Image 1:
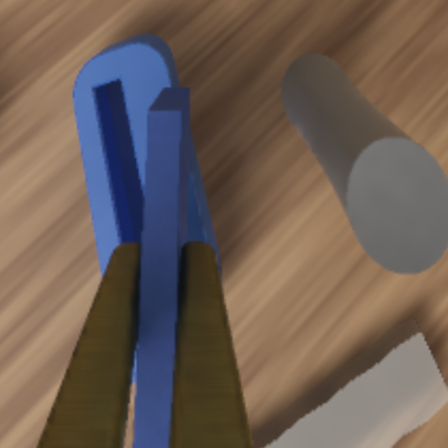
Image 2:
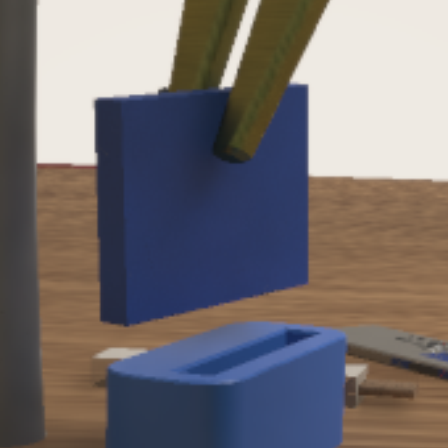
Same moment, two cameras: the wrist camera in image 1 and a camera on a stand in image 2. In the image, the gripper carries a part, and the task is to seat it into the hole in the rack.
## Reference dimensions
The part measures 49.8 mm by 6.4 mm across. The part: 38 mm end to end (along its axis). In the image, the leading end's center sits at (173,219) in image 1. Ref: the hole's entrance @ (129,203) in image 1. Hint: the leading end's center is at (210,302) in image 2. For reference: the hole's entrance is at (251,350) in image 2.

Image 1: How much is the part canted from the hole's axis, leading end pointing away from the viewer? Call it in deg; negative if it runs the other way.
+3
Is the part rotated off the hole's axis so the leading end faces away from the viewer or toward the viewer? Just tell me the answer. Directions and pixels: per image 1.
Away
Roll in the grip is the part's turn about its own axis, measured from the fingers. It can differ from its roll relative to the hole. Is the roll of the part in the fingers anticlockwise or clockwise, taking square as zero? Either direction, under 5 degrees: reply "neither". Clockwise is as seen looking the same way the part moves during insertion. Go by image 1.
neither
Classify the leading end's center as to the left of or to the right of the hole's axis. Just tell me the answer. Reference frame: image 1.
Right
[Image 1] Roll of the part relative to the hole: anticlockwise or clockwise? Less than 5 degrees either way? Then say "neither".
Clockwise
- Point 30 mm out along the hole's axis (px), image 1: (109,260)
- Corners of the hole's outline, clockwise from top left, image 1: (94,88), (120,78), (170,336), (140,349)
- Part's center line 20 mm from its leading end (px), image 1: (166,251)
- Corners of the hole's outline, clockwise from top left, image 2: (173,371), (286,329), (318,332), (210,375)
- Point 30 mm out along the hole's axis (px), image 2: (256,182)
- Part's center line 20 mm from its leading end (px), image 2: (208,193)
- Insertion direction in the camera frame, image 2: [-0.03, 0.98, 0.20]
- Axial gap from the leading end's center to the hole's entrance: 7.3 mm
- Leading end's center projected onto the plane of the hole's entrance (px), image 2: (209,341)
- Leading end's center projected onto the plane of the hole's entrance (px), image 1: (175,207)
